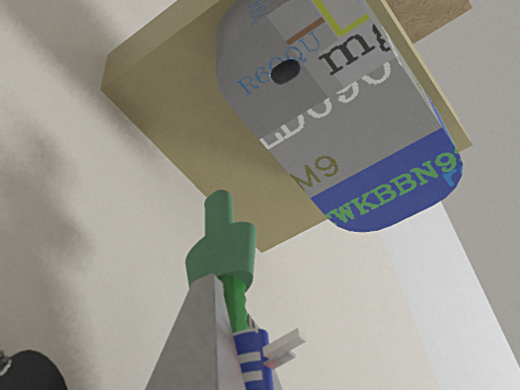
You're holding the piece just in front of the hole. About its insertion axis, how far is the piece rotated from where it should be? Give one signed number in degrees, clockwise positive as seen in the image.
-8°
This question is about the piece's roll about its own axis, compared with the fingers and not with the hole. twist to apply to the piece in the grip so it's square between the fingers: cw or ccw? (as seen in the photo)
cw
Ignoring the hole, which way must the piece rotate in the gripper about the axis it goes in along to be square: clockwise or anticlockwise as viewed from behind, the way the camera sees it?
clockwise
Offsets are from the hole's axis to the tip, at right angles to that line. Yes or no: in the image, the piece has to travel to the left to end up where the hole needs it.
No
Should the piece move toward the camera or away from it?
toward
